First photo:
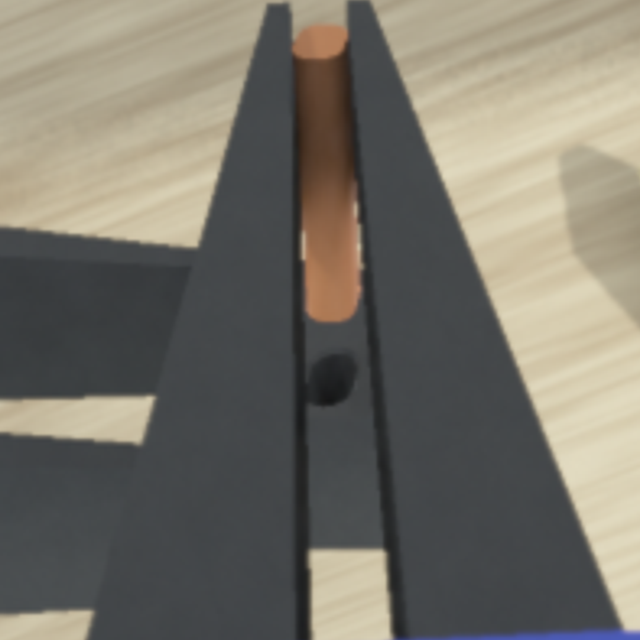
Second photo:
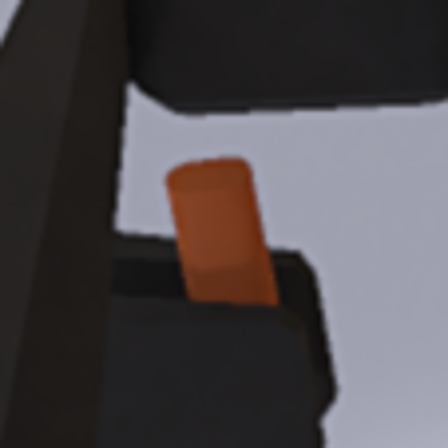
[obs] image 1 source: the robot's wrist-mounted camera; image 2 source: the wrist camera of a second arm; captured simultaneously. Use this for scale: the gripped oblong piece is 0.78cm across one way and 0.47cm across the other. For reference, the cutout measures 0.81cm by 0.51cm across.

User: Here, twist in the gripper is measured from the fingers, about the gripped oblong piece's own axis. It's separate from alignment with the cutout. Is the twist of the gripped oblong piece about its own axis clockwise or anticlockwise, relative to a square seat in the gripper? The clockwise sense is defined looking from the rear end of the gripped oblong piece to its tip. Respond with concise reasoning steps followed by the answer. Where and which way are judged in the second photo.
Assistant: Across its tip, its midline runs from (165, 180) to (251, 169)
Square in the fingers, that would run from (166, 175) to (250, 174)
So it's rolled about 11° clockwise
So: clockwise

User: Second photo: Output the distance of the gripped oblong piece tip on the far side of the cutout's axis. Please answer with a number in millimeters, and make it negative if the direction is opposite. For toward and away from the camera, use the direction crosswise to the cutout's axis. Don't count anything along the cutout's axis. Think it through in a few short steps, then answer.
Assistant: The second photo: tip at (208, 174), cutout at (237, 57)
The first photo: tip at (334, 299), cutout at (330, 376)
Let g be the gap along the axis, d the offset away from the second photo's camera, and s the offset to the right in the second photo
s ≈ -3.1 mm
In the second photo it looks 9.9 mm out along the axis: 0.91 g - 0.42 d = 9.9
In the first photo it looks 2.1 mm across the axis (right is positive): 0.93 d + 0.37 s = 2.1
Solving: g = 12.5 mm, d = 3.5 mm
So: 3.5

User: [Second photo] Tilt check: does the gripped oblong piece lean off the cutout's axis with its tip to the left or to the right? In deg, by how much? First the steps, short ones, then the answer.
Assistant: Tip at (208, 174)
10 mm back along its center line: (227, 266)
If it were straight, that would be at (215, 276)
The difference has a component of 12.7 px to the right
At about 11.27 px/mm, that's 12.7 / 11.27 = 1.1 mm
Its rear end leans asin(1.1 / 10) = 6° that way, so its tip points to the left
So: left, 6°

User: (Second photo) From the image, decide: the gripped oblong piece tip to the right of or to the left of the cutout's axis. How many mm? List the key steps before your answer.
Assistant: Tip at (208, 174), cutout at (237, 57)
Gap along the axis ≈ 12.6 mm
Pushed straight in, it lands at (199, 42)
Its miss has a component of 36.8 px to the left
Scale that way ≈ 11.83 px/mm
Offset = 36.8 / 11.83 = 3.1 mm
So: left, 3.1 mm

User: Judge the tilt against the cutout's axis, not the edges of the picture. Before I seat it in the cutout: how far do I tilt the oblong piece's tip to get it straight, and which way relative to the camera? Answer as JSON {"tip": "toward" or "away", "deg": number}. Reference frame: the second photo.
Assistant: {"tip": "away", "deg": 7}

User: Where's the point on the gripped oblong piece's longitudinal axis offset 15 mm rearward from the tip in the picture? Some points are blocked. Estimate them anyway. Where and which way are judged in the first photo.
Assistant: (326, 165)

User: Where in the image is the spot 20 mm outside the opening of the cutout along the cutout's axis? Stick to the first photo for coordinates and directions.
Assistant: (292, 220)

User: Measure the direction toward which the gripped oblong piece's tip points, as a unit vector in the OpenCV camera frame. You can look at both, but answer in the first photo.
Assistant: [0.05, 0.93, 0.36]

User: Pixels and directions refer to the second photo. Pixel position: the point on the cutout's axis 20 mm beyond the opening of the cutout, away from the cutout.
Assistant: (250, 269)

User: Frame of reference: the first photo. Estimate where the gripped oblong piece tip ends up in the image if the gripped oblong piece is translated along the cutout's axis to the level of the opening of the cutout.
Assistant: (357, 397)

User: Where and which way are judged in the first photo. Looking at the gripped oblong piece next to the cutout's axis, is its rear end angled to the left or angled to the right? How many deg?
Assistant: right, 9°

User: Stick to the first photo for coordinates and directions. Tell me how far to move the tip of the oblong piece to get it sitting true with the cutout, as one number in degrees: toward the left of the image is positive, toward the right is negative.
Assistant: -9°
